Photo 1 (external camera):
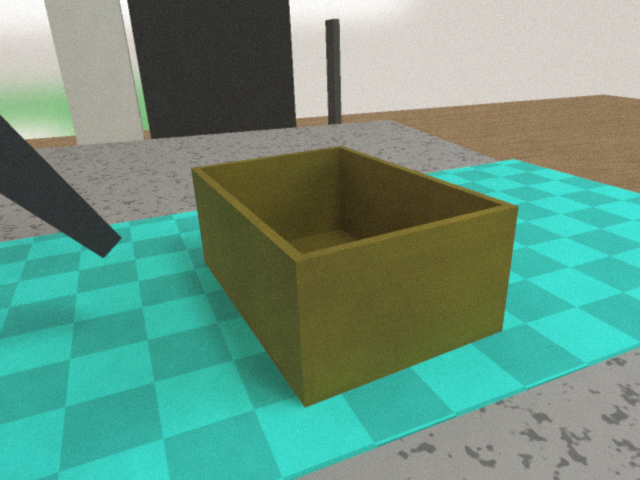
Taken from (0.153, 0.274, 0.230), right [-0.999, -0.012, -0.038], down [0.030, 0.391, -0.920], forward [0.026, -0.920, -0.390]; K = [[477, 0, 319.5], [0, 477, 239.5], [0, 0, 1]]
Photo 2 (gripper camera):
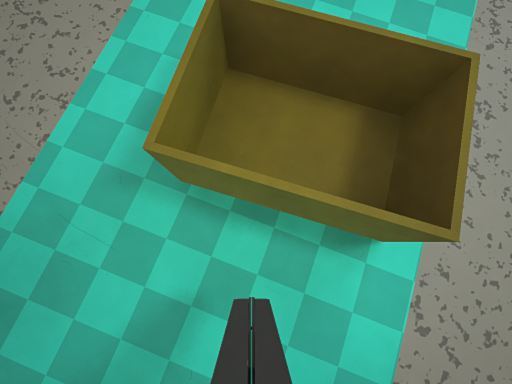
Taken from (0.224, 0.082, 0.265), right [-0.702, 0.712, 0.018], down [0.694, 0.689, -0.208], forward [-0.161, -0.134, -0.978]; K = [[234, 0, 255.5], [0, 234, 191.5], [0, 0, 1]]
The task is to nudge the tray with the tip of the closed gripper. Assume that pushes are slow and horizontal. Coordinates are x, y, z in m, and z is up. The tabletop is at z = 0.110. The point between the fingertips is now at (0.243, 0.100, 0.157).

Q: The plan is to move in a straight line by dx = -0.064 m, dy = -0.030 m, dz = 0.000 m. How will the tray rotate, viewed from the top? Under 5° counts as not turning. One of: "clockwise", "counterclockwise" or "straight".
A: straight

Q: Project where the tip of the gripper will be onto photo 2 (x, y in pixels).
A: (301, 157)

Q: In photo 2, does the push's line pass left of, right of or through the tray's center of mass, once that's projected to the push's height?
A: Through it

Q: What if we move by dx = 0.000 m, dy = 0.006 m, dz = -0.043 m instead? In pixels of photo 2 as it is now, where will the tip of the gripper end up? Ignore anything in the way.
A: (258, 294)

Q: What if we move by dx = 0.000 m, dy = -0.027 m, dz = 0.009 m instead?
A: (204, 261)

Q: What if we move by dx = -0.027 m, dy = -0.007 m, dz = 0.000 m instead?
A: (282, 247)

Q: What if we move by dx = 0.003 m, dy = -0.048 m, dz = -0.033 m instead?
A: (189, 232)

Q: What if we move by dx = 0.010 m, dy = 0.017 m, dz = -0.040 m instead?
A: (260, 323)

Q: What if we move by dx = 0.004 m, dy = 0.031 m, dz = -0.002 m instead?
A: (299, 369)
